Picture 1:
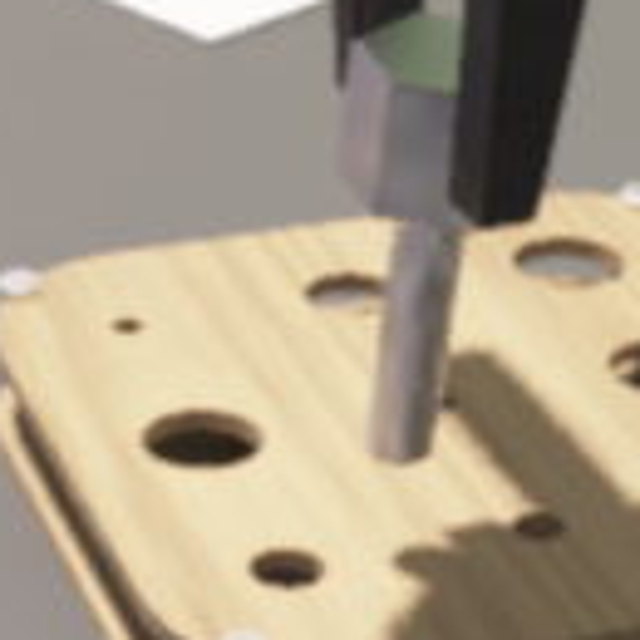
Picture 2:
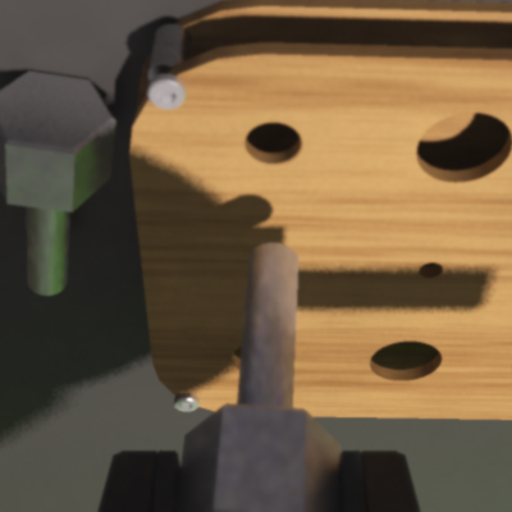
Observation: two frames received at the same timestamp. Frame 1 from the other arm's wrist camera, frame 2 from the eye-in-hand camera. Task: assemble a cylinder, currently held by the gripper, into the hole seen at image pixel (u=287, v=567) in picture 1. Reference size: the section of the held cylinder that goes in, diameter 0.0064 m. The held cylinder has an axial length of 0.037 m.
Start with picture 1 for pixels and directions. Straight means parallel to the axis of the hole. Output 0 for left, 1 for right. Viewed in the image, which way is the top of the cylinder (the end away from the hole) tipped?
1
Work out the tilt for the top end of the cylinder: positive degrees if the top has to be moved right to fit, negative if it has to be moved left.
-3°
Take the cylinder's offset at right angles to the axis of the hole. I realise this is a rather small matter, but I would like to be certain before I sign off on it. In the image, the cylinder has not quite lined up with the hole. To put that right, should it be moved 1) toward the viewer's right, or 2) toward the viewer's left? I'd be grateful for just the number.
2
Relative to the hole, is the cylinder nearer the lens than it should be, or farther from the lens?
Farther
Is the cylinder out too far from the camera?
Yes
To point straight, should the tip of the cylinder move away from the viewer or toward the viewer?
toward
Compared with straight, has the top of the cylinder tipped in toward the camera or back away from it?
It has tipped 2 degrees in toward the camera.
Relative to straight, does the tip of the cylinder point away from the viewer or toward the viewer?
away
